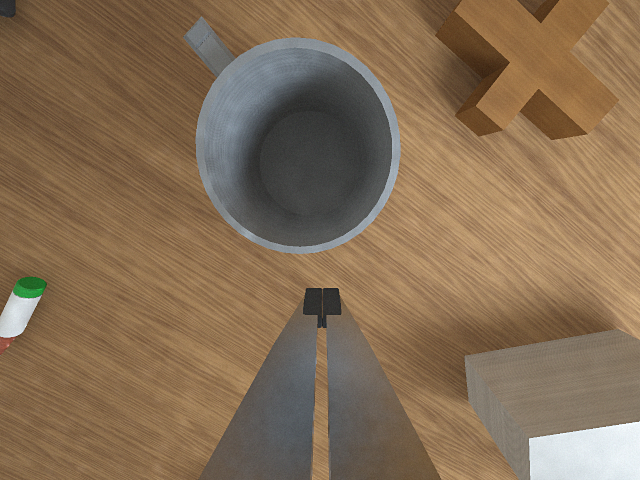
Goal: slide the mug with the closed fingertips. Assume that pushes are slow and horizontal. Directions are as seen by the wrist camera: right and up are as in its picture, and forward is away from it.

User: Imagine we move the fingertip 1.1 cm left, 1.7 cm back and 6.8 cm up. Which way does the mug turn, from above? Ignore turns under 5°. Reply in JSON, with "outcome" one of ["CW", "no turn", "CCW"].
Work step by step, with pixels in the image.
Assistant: The push goes from (322, 292) to (303, 187).
In the image, it goes mostly up.
The center of mass is at (300, 155).
The push's line passes through the center of mass.
Pushing up, through the center of mass, slides it with almost no turn.
Answer: {"outcome": "no turn"}
